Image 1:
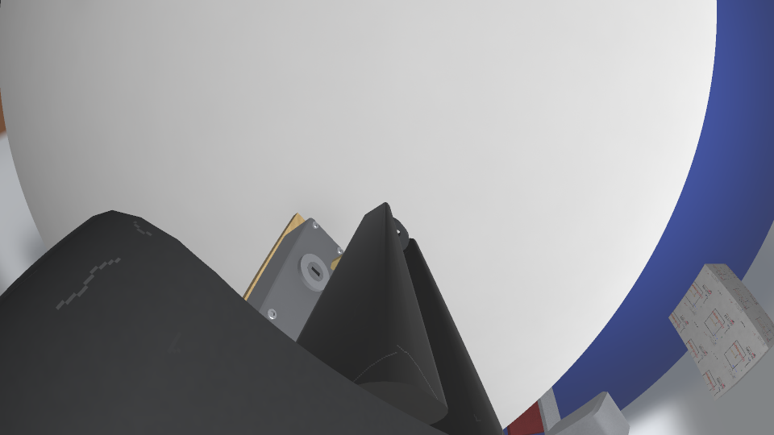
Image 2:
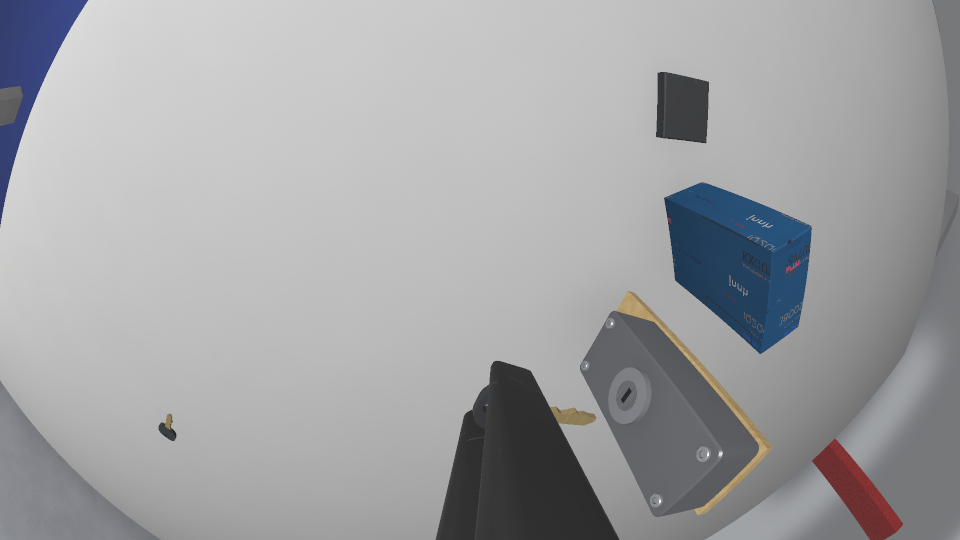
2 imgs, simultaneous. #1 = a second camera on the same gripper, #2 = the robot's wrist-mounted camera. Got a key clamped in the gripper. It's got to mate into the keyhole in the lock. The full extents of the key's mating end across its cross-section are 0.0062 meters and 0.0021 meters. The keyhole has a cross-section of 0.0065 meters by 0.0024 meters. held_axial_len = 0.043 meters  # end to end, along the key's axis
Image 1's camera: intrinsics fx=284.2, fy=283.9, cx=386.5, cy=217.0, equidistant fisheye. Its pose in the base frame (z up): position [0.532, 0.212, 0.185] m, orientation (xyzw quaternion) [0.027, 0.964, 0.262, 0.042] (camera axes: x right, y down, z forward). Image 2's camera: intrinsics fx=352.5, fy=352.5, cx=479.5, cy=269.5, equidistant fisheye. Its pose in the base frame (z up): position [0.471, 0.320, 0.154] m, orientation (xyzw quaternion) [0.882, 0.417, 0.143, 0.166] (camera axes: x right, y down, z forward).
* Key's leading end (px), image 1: (332, 267)
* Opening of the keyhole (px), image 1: (315, 271)
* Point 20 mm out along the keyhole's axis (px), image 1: (341, 257)
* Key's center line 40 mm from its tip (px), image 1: (397, 230)
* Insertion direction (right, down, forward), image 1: [-0.81, 0.48, 0.35]
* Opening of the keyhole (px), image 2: (626, 395)
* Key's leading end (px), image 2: (594, 417)
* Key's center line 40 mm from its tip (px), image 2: (486, 404)
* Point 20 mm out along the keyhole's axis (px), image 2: (585, 390)
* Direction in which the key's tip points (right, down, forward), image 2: [0.93, 0.27, 0.24]
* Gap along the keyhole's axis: 19.3 mm
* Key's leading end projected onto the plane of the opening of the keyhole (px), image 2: (634, 420)
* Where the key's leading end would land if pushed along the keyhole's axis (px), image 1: (306, 281)

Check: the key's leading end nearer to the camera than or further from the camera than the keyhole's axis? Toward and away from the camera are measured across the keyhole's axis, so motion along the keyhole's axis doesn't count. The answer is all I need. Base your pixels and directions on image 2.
Nearer
